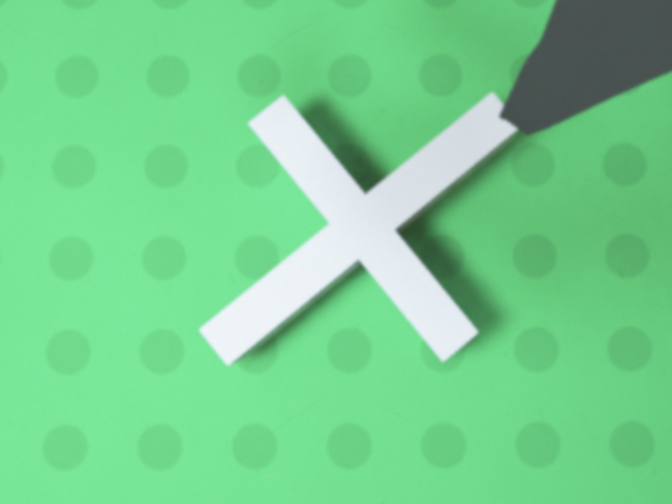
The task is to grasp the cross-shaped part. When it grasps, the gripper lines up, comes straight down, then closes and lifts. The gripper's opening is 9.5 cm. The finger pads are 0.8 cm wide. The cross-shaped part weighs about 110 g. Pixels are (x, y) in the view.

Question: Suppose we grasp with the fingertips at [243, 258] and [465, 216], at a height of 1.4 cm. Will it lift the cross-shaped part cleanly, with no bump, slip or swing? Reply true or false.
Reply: true
